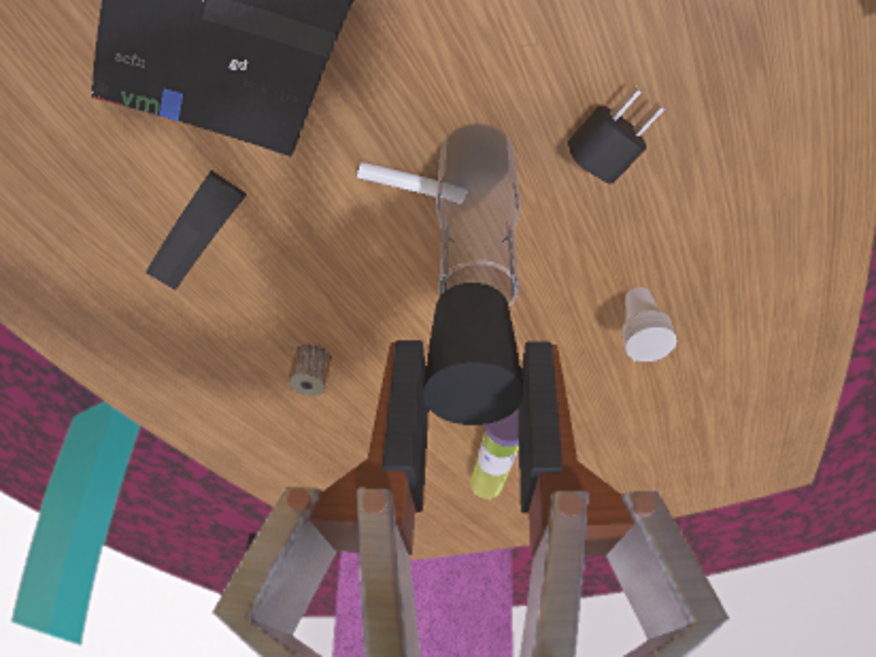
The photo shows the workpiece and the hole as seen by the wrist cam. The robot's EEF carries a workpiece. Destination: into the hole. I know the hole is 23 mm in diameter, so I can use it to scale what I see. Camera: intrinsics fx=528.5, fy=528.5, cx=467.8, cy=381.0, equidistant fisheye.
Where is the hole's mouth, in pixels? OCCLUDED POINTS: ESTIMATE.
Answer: (478, 291)
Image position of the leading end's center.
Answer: (472, 310)
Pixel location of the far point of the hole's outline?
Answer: (478, 315)
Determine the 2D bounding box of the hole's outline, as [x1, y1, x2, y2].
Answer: [443, 264, 514, 315]
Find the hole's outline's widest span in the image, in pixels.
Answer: 72 px
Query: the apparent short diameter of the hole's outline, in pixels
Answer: 51 px
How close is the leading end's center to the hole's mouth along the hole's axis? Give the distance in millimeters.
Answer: 22 mm
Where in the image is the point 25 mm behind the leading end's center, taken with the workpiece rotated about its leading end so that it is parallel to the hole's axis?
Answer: (472, 385)
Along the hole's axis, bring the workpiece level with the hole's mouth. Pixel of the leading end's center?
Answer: (472, 259)
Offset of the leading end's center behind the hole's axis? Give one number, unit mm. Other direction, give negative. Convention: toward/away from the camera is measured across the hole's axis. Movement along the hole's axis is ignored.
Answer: -14
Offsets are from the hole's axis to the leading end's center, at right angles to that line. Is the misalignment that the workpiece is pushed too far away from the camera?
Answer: No
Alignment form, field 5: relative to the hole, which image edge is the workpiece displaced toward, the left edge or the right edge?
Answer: Left edge
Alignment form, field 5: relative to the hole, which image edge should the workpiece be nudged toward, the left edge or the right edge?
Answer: Right edge
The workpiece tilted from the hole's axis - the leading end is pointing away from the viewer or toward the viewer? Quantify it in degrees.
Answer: Away, 4°
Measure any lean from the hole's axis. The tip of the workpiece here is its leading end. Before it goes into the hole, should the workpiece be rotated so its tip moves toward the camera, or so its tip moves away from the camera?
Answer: It should be rotated so its tip moves toward the camera.
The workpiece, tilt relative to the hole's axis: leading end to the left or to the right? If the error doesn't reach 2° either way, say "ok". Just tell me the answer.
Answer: ok
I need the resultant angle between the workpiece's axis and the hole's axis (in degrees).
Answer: 4°
